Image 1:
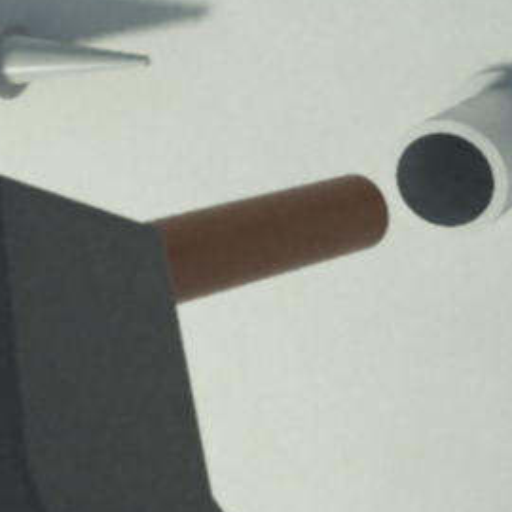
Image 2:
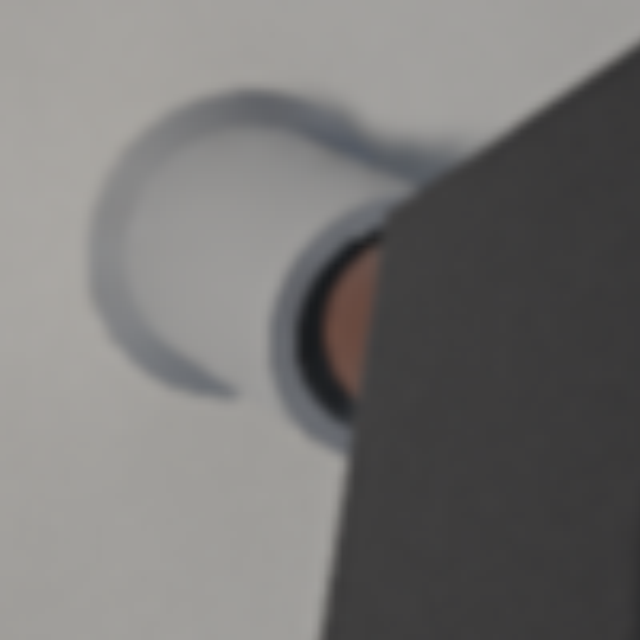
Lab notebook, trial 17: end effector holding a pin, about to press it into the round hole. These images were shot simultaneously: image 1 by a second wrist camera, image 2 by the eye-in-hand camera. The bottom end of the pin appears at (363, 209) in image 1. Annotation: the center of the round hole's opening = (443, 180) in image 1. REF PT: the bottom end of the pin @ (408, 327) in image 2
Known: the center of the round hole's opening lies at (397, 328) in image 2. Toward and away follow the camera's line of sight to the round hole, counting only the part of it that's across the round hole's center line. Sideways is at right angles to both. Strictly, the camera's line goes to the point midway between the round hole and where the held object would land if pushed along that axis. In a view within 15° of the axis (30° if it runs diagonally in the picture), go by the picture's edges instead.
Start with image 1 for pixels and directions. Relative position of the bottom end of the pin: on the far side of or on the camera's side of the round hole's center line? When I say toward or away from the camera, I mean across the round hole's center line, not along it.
Far side
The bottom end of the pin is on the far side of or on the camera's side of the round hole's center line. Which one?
Far side
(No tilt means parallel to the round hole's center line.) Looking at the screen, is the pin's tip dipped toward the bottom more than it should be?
Yes
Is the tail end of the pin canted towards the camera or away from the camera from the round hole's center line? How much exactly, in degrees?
Away, 10°
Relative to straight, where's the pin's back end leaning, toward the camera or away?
It's leaning away from the camera.
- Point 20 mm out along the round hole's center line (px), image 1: (367, 228)
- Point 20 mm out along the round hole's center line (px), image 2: (582, 429)
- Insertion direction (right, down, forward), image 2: [-0.56, -0.12, 0.82]
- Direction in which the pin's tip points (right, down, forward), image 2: [-0.45, 0.10, 0.89]
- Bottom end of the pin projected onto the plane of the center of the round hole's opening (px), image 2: (322, 280)
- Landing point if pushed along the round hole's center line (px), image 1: (401, 186)
